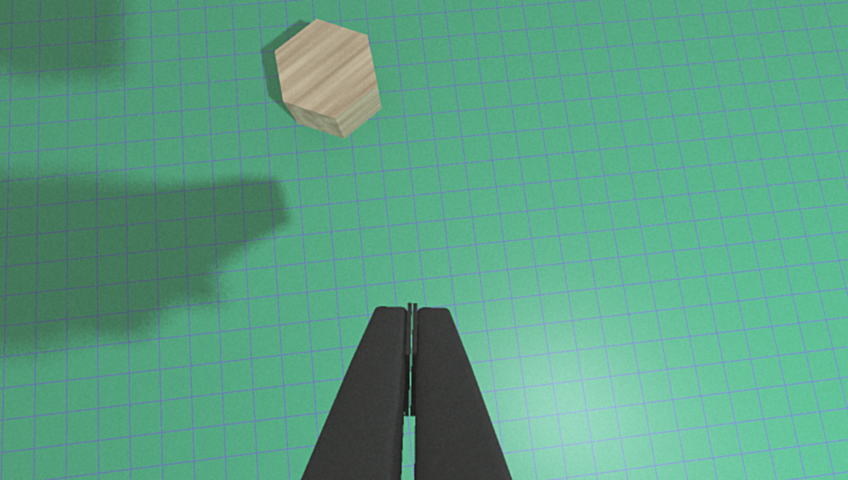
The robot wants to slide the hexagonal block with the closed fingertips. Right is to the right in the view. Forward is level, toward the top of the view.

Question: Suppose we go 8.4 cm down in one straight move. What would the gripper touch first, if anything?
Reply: Nothing
